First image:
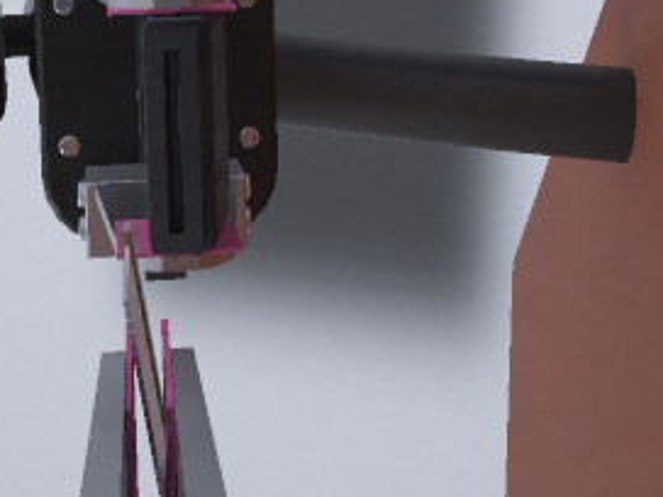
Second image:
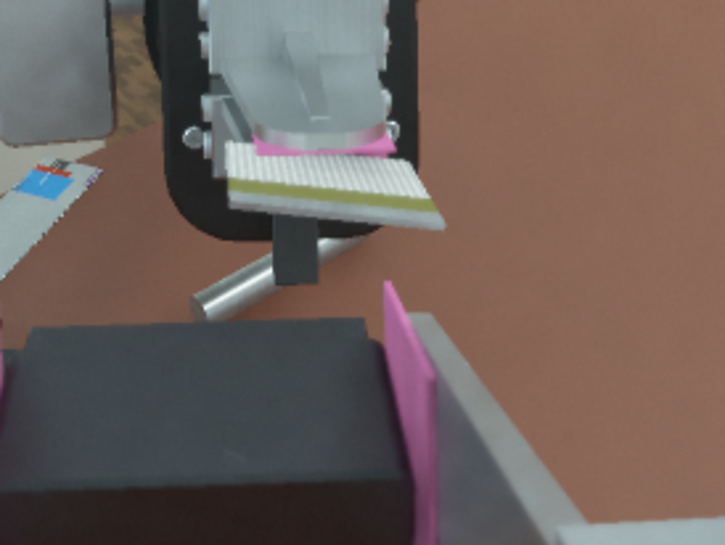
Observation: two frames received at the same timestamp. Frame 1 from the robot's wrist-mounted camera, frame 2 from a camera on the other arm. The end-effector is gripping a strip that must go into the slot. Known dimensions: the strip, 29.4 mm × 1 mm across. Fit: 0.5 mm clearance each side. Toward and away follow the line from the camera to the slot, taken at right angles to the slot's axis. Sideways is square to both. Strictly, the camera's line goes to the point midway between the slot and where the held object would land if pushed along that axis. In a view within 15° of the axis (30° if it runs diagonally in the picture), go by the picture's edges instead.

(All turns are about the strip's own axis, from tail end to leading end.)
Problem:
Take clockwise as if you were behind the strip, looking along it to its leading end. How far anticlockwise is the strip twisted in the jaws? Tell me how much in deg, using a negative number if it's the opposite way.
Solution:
+8
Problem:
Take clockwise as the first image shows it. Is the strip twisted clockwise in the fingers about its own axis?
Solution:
No
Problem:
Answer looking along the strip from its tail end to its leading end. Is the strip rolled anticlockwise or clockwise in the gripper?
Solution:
Anticlockwise
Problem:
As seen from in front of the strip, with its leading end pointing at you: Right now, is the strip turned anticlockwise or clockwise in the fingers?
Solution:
Clockwise
